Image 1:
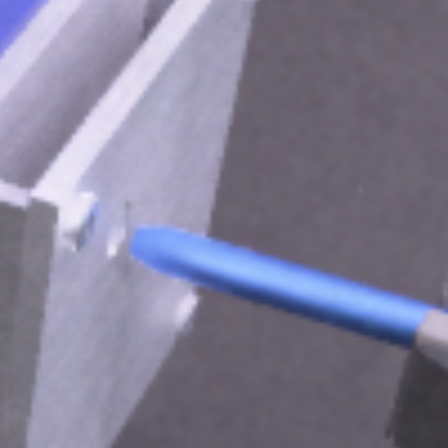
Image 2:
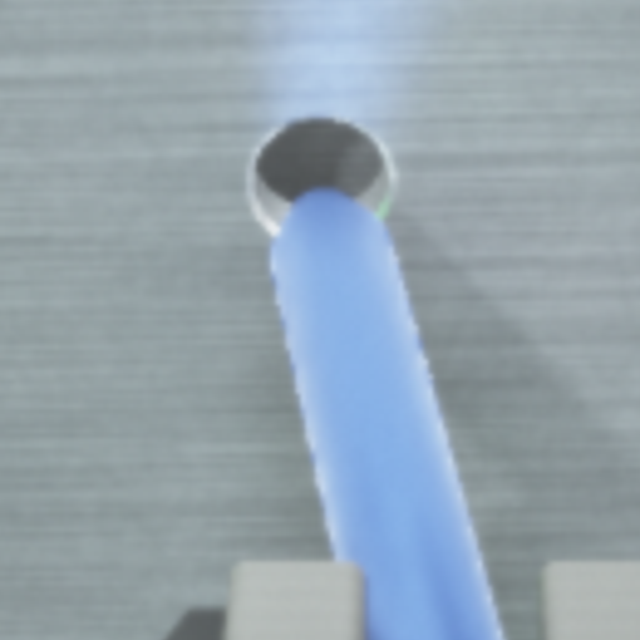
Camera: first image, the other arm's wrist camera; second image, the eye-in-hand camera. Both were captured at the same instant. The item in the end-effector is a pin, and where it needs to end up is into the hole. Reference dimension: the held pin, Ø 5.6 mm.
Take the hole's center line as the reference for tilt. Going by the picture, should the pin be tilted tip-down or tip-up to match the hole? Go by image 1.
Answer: tip-up
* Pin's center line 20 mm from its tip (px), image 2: (380, 452)
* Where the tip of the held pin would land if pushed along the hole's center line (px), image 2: (321, 200)
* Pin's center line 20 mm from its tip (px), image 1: (295, 289)
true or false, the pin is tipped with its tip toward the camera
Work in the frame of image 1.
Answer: true
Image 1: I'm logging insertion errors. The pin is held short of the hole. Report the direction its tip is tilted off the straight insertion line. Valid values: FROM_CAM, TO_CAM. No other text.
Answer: TO_CAM
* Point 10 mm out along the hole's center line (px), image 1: (197, 256)
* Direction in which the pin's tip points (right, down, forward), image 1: [-0.94, -0.31, 0.15]
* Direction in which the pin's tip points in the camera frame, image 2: [-0.15, -0.57, 0.81]
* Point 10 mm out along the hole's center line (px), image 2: (325, 286)
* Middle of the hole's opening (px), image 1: (119, 229)
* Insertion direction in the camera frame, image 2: [-0.05, -0.55, 0.83]
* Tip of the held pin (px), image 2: (322, 220)
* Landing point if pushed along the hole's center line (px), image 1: (118, 235)
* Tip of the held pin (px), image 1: (133, 240)
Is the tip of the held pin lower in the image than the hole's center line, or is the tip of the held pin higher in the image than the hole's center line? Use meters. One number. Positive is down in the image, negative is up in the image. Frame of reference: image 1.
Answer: 0.001
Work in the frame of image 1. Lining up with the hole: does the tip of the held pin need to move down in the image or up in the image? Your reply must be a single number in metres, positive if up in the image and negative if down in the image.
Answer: 0.001
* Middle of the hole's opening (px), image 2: (320, 183)
